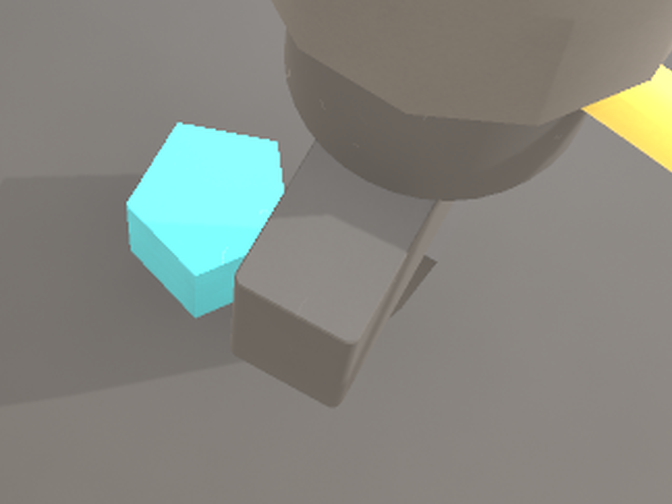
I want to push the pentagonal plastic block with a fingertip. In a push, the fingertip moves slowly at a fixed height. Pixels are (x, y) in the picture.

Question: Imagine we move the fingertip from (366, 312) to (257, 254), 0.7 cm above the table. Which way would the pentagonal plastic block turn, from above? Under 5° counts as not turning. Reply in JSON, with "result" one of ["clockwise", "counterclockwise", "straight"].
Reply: {"result": "straight"}

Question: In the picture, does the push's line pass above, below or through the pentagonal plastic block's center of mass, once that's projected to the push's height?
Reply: Through it

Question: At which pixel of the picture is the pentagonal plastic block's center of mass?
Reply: (212, 219)

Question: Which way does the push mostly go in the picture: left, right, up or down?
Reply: left
